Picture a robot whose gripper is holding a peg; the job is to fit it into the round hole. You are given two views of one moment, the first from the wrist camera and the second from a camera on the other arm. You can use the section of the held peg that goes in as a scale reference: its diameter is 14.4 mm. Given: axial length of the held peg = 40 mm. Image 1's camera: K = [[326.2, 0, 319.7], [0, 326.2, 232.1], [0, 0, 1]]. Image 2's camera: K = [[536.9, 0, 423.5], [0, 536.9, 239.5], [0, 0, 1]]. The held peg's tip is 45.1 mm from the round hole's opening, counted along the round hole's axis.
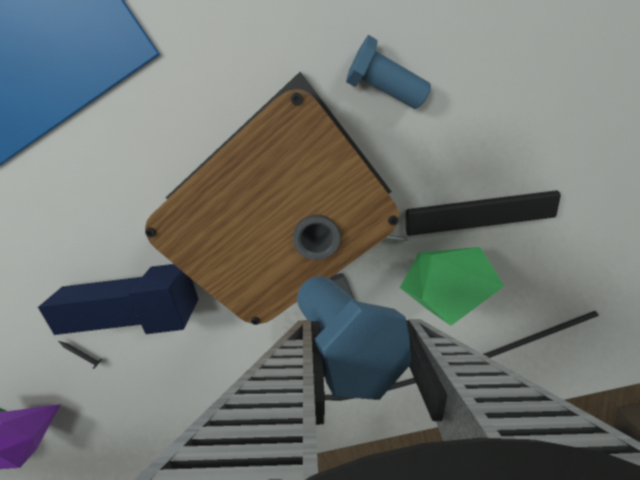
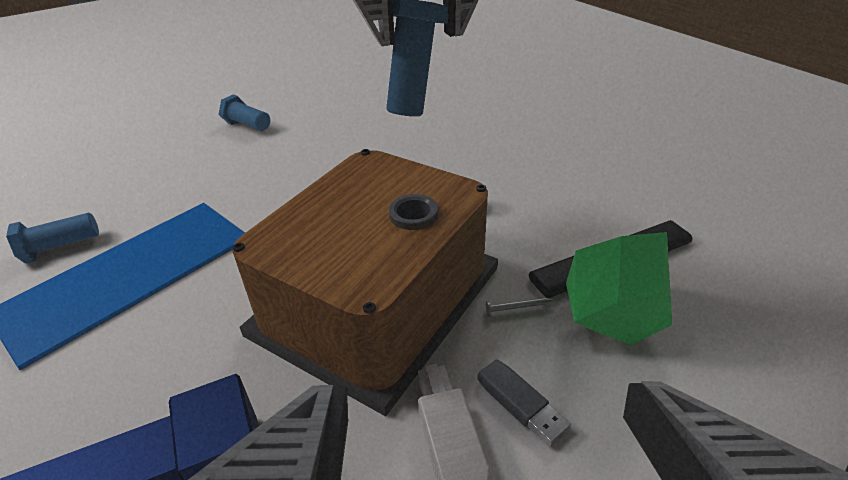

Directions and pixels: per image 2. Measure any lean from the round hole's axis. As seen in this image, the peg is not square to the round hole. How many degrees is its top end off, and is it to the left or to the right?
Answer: 10.4 degrees, to the right
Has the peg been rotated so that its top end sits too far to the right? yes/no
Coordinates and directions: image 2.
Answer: yes
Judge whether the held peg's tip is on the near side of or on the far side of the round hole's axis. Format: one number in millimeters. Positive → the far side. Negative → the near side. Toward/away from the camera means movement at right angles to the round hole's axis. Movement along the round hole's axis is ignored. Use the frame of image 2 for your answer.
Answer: 0
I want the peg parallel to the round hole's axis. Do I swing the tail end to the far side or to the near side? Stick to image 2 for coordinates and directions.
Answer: near side
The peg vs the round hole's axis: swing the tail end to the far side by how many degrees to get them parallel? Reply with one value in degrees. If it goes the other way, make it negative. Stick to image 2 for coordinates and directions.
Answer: -19.0
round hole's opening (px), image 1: [316, 239]
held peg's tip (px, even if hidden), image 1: [317, 296]
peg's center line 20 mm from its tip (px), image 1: [338, 320]
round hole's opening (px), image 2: [413, 207]
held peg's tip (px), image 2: [404, 113]
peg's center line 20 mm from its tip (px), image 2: [410, 59]
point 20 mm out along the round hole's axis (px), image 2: [411, 169]
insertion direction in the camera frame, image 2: [0.03, 0.77, 0.64]
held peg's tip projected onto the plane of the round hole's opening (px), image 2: [409, 207]
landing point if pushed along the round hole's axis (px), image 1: [313, 238]
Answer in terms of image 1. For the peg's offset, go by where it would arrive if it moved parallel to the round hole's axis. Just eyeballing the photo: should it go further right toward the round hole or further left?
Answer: It should go further right.
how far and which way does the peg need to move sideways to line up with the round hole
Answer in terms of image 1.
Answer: 1 mm right
